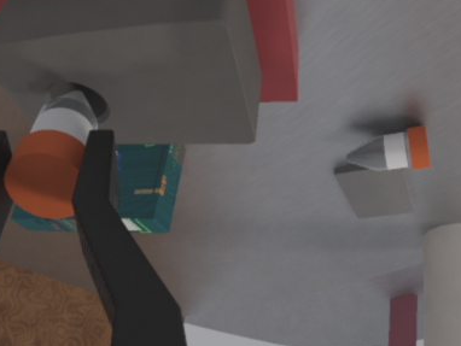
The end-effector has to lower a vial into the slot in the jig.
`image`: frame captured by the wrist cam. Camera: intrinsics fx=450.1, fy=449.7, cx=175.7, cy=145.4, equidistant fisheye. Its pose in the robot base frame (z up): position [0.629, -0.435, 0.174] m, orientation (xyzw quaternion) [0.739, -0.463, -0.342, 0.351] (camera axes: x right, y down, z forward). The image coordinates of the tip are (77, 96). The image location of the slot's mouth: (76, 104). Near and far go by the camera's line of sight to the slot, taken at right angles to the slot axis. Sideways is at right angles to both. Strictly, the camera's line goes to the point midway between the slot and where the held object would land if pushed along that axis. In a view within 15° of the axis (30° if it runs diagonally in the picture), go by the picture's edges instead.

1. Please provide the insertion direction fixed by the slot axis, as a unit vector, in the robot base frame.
[0.00, 0.00, -1.00]

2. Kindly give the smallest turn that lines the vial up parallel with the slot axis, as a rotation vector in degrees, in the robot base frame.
[-2, -24, 0]

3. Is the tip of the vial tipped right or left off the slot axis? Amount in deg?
left, 1 degree
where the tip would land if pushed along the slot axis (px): (78, 93)
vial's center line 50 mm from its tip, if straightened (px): (33, 218)
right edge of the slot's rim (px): (104, 115)
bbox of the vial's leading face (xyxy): [70, 90, 84, 102]

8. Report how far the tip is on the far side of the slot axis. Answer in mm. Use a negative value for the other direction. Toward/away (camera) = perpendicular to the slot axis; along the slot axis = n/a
-7.4

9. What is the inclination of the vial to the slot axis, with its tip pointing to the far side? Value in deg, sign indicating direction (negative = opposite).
24

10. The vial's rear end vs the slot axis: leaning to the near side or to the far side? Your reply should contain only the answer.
near side
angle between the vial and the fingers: 0 degrees
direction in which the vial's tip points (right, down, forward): [0.00, -0.59, 0.80]
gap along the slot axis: 1.2 mm

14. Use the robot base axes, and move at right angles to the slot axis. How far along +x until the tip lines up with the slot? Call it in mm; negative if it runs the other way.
-7.4
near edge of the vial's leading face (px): (79, 90)
